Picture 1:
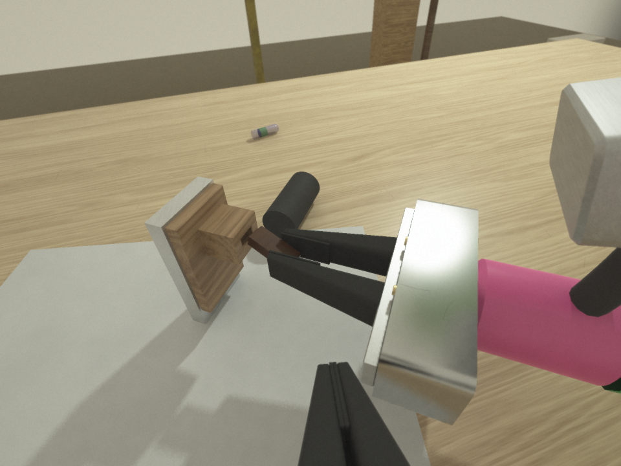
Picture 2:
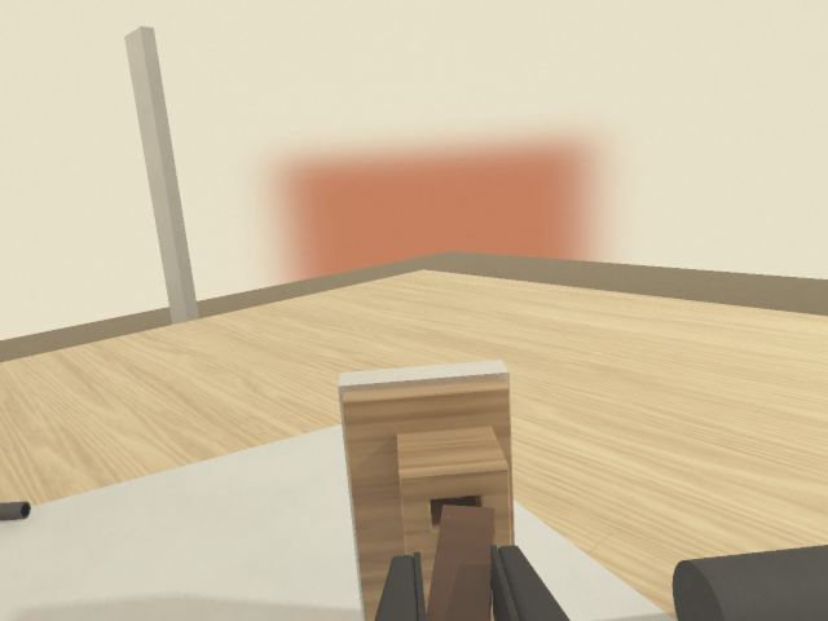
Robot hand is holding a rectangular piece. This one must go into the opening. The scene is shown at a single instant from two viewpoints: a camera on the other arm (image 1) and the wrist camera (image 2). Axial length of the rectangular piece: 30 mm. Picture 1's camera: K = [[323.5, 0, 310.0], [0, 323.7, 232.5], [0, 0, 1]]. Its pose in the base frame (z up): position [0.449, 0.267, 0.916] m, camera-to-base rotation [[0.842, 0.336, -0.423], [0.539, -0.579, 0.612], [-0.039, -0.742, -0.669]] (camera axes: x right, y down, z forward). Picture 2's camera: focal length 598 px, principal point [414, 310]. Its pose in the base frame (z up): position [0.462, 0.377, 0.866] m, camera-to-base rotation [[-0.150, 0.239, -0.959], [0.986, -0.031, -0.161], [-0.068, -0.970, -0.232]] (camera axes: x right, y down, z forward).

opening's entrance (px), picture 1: [247, 237]
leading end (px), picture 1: [254, 234]
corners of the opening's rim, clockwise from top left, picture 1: [251, 226], [253, 236], [243, 248], [241, 239]
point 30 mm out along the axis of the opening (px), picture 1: [293, 249]
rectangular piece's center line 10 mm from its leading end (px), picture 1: [267, 243]
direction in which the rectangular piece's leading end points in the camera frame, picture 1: [-0.80, -0.54, 0.25]
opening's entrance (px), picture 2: [456, 513]
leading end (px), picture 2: [469, 516]
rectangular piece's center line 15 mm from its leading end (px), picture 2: [463, 573]
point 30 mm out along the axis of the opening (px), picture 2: [476, 604]
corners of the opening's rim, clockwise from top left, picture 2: [430, 501], [481, 496], [482, 526], [432, 530]
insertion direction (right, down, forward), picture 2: [-0.05, -0.23, 0.97]
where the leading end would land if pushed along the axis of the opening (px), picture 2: [467, 508]
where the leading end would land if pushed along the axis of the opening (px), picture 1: [249, 233]
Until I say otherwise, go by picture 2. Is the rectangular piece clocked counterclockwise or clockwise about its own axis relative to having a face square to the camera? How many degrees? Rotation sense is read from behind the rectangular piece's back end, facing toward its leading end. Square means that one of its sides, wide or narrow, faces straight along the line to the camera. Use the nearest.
6° counterclockwise
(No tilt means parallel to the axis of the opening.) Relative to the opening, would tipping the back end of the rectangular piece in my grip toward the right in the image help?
Yes
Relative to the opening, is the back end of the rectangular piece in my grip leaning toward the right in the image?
No
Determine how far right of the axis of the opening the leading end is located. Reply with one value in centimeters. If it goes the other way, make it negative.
0.28
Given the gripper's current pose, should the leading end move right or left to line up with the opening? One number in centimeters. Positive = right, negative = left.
-0.28
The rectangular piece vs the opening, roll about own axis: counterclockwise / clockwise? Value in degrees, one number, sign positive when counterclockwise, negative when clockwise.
0
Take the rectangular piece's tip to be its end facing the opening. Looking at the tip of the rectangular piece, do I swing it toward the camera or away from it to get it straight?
Away
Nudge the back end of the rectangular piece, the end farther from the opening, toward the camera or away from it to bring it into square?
Toward the camera
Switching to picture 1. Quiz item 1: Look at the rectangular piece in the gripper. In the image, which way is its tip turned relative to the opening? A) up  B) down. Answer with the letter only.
A
